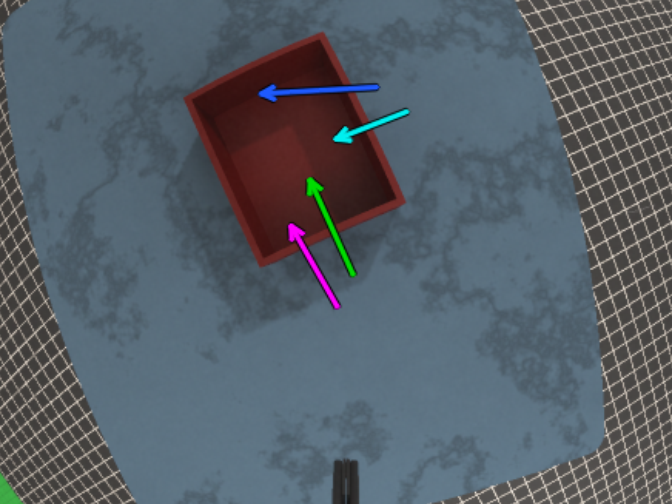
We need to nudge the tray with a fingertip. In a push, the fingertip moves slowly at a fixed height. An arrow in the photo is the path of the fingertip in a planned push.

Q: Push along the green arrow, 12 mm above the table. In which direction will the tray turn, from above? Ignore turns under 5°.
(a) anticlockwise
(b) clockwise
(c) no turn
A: c
